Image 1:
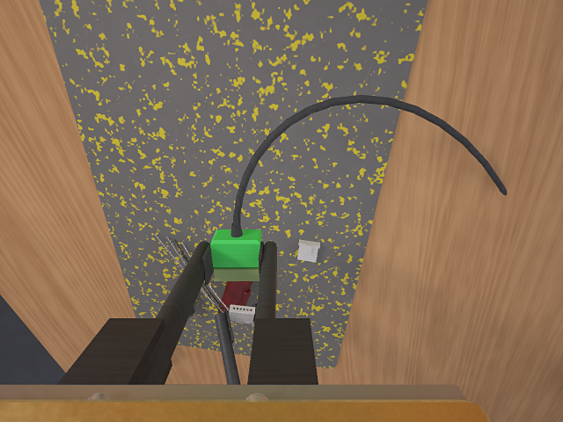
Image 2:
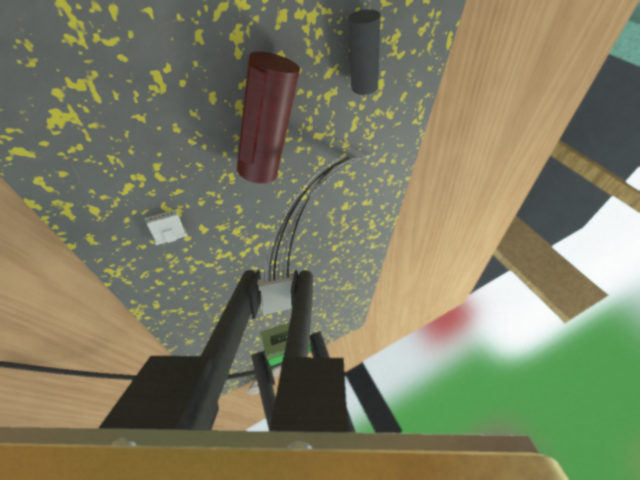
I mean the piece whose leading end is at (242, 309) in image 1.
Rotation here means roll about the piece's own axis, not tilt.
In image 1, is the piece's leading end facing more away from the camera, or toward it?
toward
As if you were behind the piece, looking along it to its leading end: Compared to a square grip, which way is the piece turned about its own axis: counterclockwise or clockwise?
counterclockwise
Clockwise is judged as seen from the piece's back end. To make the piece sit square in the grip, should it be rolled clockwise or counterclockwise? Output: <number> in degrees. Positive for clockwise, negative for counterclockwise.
+21
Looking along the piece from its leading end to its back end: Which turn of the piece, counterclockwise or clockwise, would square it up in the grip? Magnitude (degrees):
counterclockwise, 21°
